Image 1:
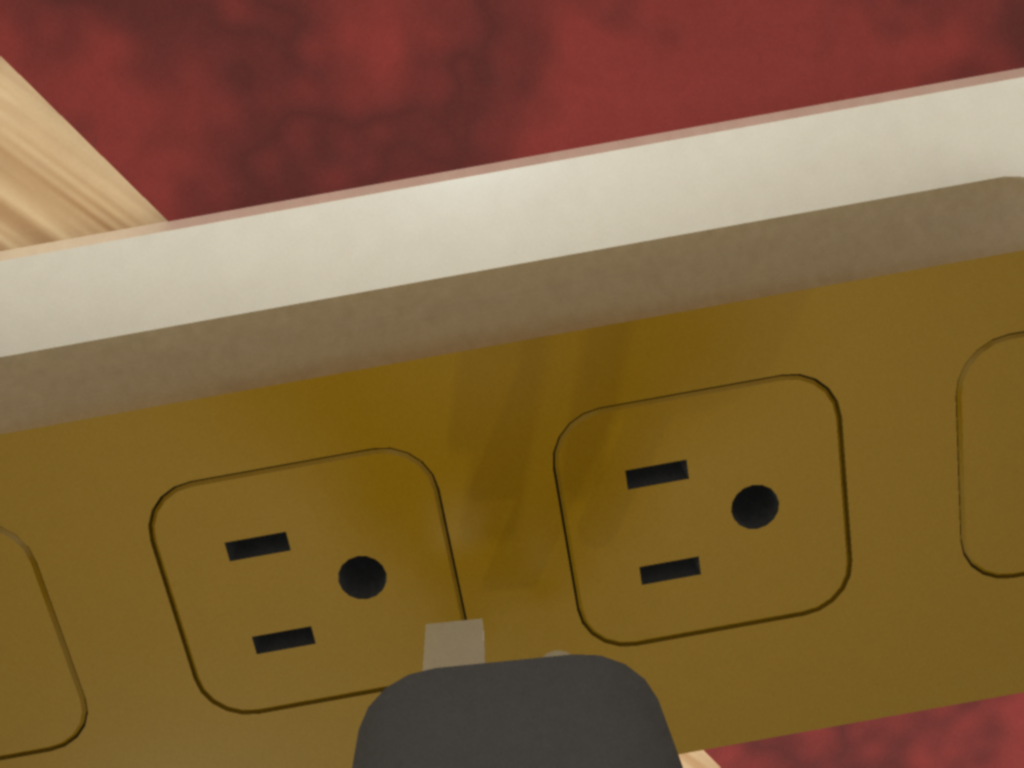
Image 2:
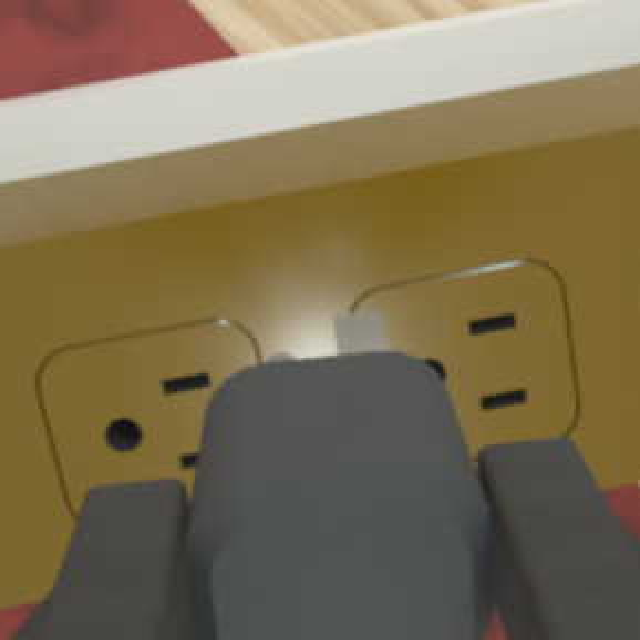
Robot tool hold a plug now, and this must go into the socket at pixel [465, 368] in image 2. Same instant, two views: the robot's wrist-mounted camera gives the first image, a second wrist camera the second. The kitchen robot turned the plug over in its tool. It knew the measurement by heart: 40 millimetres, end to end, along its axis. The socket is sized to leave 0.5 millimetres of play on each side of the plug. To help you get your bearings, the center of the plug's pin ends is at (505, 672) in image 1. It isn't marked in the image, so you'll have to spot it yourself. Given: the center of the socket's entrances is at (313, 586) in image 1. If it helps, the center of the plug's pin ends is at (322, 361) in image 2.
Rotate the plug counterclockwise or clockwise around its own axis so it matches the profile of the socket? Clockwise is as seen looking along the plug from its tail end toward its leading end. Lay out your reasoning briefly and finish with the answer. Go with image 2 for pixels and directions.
Across its leading end, its midline runs from (264, 367) to (381, 355)
Matched to the socket, that would run from (265, 372) to (380, 350)
So it's rolled about 5° clockwise
=> Counterclockwise
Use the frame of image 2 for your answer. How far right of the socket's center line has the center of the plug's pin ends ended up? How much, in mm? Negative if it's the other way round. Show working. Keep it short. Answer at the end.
Leading end at (322, 361), socket at (465, 368)
Gap along the axis ≈ 8.8 mm
Pushed straight in, it lands at (320, 332)
Its miss has a component of 129.6 px left
Scale that way ≈ 6.57 px/mm
Offset = 129.6 / 6.57 = 19.7 mm
=> -19.7
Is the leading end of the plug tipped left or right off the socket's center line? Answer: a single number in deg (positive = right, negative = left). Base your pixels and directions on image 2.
+1
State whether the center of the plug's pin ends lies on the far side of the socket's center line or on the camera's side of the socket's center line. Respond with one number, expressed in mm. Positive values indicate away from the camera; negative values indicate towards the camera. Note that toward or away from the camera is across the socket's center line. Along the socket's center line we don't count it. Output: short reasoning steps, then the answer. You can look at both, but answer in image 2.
Image 2: leading end at (322, 361), socket at (465, 368)
Image 1: leading end at (505, 672), socket at (313, 586)
Let g be the gap along the axis, d the offset away from image 2's camera, and s the offset to the right in image 2
s ≈ -19.7 mm
In image 2 it looks -8.5 mm out along the axis: 0.51 g + 0.85 d + 0.13 s = -8.5
In image 1 it looks 4.0 mm out along the axis: 0.5 g - 0.73 d + 0.47 s = 4.0
Solving: g = 8.7 mm, d = -12.2 mm
=> -12.2
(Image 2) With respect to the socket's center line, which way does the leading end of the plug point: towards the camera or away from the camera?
Towards
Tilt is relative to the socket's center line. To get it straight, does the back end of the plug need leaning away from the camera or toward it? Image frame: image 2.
Toward the camera
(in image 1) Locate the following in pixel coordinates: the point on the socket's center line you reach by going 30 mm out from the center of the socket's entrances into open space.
(265, 753)
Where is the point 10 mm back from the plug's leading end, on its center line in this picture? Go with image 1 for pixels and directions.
(509, 723)
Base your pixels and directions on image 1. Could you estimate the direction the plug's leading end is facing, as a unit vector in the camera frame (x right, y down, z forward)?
[-0.05, -0.23, 0.97]
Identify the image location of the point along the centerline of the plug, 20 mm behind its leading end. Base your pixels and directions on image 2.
(331, 456)
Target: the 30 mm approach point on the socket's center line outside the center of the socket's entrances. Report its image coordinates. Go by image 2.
(524, 497)
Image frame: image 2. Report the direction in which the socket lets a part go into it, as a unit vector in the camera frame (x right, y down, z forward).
[-0.05, -0.17, 0.98]
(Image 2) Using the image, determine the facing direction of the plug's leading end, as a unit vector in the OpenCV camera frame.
[-0.05, -0.23, 0.97]
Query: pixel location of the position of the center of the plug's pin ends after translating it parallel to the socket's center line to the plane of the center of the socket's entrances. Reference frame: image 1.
(502, 630)
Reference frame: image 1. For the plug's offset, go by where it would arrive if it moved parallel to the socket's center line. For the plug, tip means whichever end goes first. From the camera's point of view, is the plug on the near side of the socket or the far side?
The far side.
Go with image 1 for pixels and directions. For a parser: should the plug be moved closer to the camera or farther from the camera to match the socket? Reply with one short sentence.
It should be moved closer to the camera.
